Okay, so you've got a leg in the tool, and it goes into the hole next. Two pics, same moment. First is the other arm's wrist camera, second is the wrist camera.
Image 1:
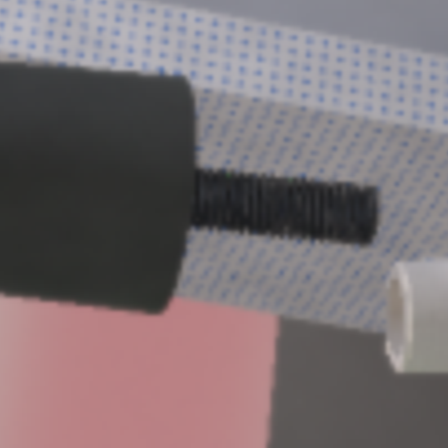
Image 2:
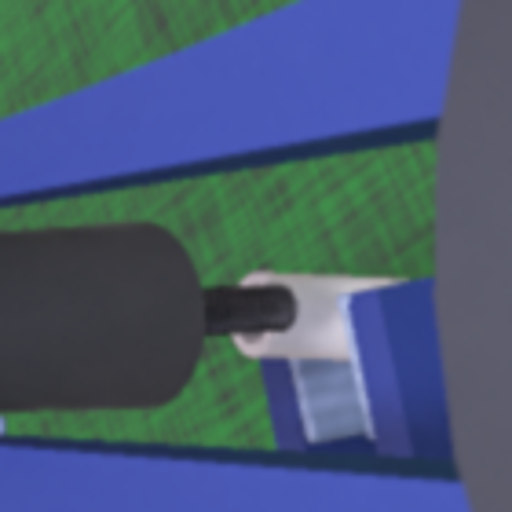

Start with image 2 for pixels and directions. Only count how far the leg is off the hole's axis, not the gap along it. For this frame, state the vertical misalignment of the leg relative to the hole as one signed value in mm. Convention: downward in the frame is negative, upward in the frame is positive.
+1 mm
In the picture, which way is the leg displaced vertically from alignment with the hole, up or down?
Up
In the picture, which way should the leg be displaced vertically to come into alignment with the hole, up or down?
Down
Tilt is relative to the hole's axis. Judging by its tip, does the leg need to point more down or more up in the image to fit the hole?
down
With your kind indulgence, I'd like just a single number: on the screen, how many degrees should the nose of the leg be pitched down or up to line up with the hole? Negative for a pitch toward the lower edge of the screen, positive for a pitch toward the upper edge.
-5°
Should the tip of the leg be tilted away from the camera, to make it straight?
No
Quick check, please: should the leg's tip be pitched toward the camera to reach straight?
Yes
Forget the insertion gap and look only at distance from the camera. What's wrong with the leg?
Too close to the camera.
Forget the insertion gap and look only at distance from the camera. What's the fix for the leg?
Move it away from the camera.
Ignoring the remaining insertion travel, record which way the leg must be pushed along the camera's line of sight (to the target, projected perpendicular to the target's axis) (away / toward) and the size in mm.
Away, 9 mm
